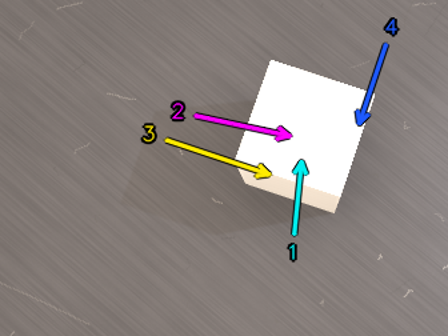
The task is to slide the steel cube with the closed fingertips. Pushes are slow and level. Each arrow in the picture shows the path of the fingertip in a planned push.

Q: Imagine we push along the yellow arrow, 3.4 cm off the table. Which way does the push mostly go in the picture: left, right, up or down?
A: right

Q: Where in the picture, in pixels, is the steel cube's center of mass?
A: (305, 142)

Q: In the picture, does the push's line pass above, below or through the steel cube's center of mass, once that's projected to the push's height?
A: Below it

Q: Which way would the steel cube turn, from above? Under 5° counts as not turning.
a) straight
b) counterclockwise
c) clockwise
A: b
